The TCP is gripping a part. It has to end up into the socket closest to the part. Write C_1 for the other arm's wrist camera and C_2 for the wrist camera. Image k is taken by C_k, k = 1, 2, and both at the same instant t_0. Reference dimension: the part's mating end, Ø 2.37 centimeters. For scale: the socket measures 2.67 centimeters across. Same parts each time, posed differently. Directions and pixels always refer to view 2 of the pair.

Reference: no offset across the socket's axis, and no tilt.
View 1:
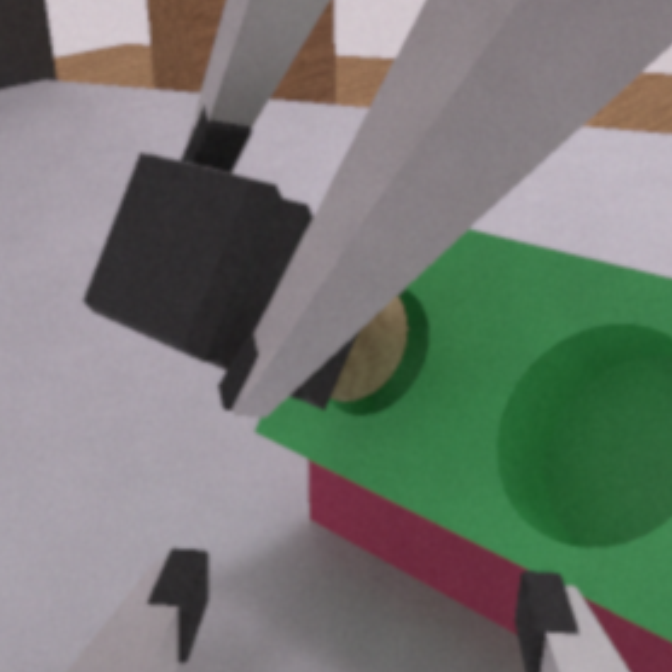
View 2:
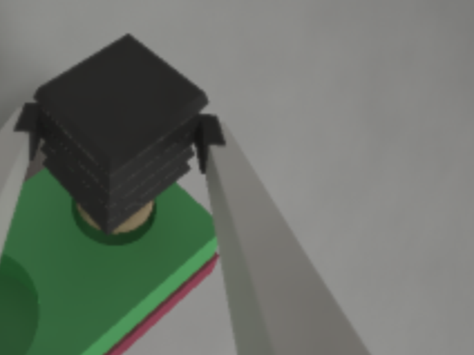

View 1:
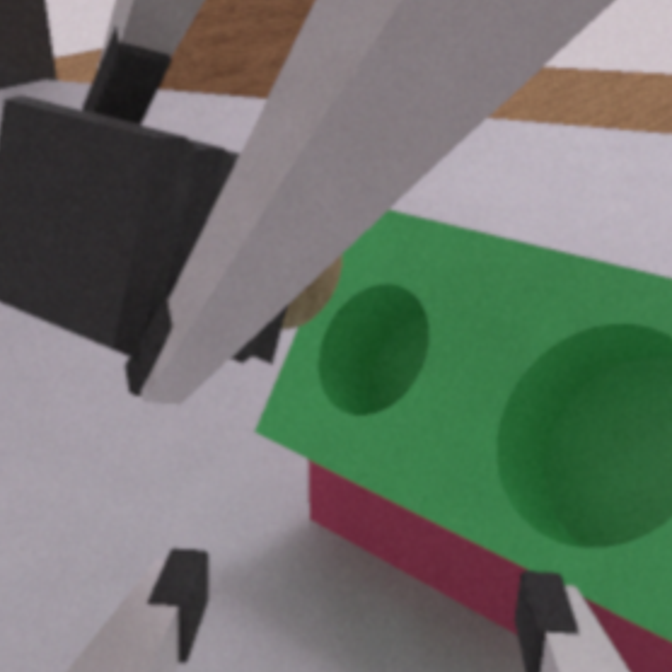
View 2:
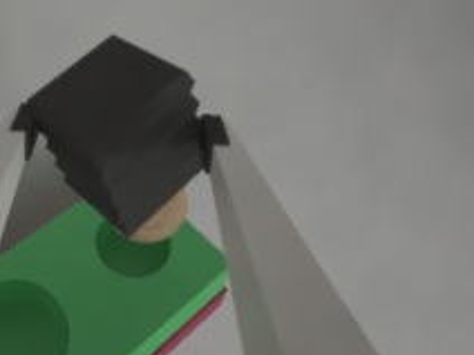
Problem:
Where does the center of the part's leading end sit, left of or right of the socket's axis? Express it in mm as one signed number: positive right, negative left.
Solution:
+3.6
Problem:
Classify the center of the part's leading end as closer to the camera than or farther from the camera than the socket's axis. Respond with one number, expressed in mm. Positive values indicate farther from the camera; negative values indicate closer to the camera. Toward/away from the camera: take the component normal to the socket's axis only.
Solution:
-6.4
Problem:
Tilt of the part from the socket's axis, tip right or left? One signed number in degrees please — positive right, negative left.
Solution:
+17
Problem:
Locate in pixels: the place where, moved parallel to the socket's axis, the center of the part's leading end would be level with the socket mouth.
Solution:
[141, 260]
